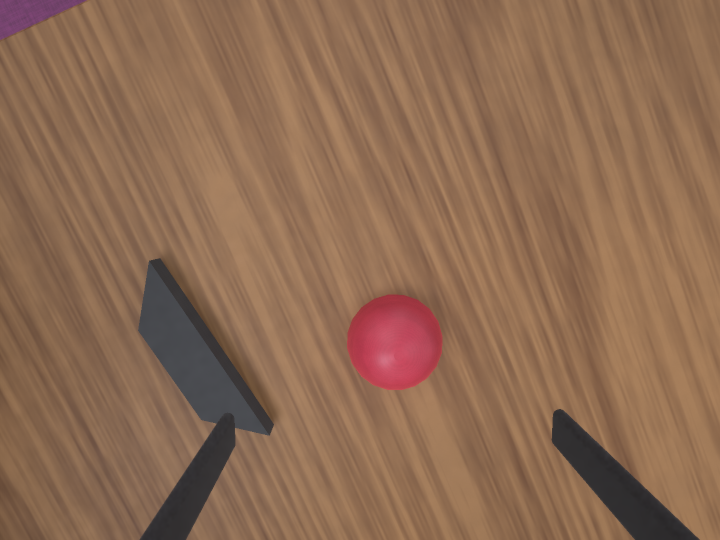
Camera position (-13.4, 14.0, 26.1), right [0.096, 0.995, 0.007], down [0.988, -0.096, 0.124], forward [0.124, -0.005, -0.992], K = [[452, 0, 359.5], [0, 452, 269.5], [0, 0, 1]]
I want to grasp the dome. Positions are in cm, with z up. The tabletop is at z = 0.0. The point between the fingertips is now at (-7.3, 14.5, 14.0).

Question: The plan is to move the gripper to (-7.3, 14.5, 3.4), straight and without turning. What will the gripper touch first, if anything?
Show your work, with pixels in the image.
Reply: Path of the gripper's tip: (393, 429) to (377, 332)
Height above the table: 14.0 cm to 3.4 cm
Nothing is in the way.
Answer: Nothing

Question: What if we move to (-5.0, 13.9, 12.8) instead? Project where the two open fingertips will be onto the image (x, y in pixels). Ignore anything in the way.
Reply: (234, 481) and (518, 477)

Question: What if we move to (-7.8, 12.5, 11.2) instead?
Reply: (196, 383) and (458, 381)
